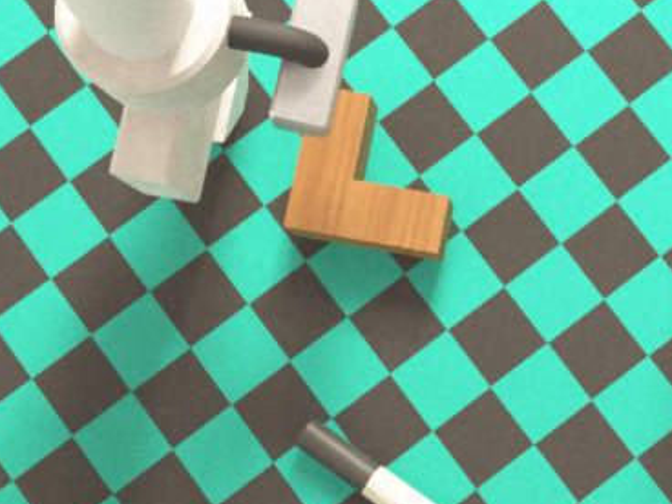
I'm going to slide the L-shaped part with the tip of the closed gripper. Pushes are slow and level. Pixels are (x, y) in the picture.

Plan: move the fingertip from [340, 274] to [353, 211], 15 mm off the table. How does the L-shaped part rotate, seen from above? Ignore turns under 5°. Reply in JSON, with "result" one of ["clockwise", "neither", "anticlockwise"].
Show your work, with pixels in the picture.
In the picture, it goes mostly up.
The center of mass is at [358, 187].
The push's line passes through the center of mass.
Pushing up, through the center of mass, slides it with almost no turn.
Answer: {"result": "neither"}
